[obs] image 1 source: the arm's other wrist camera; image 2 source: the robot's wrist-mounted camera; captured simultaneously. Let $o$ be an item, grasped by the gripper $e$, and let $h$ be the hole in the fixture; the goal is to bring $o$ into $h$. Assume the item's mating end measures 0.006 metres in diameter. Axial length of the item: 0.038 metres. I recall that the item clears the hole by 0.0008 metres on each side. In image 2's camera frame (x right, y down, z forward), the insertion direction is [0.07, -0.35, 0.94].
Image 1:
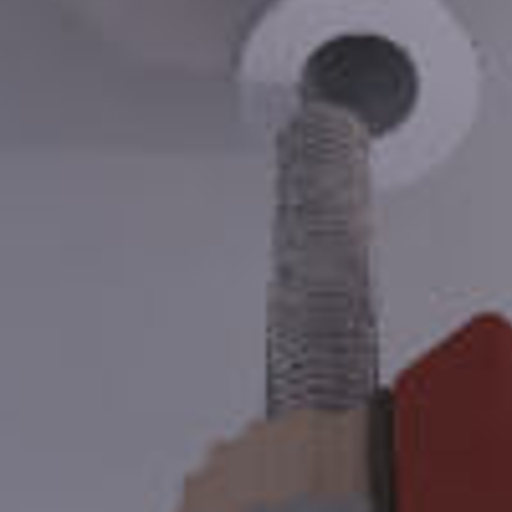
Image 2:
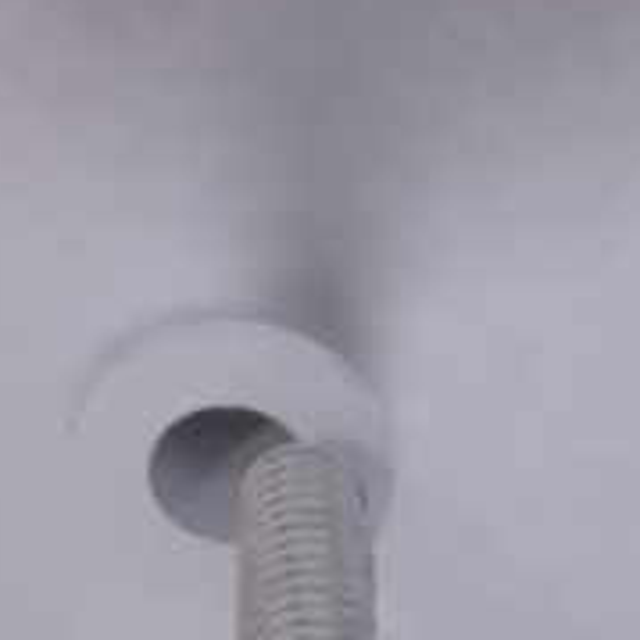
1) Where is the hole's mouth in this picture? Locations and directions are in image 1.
[358, 87]
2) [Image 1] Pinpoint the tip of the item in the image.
[323, 142]
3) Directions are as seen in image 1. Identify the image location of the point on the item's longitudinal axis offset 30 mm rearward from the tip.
[321, 493]
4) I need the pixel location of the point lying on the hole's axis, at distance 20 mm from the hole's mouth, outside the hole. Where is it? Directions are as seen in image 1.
[376, 274]
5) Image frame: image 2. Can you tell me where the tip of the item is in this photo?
[303, 495]
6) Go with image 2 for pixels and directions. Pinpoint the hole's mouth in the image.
[229, 475]
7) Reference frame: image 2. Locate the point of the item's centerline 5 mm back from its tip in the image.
[305, 565]
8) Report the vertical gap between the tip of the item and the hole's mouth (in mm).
2 mm
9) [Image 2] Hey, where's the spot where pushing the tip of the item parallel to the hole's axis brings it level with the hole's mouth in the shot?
[305, 468]
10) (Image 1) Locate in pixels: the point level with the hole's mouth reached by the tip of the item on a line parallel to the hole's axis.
[322, 126]
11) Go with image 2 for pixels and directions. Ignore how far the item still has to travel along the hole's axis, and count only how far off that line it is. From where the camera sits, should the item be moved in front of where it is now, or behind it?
behind
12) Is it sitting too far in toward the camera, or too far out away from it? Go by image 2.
Too far in toward the camera
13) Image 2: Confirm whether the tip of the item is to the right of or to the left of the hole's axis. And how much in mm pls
Right, 3 mm
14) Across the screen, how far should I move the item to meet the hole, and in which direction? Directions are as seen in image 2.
3 mm to the left
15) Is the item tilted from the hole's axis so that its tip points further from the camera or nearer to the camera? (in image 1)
Nearer
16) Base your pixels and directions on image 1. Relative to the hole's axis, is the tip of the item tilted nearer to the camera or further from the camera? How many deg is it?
Nearer, 2.7°
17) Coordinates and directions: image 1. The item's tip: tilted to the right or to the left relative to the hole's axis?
Right
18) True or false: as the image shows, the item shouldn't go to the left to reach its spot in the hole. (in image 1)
True
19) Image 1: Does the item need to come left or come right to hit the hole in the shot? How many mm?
Right, 2 mm
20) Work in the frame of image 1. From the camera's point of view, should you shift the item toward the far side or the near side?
The near side
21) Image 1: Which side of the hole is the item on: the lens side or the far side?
the far side
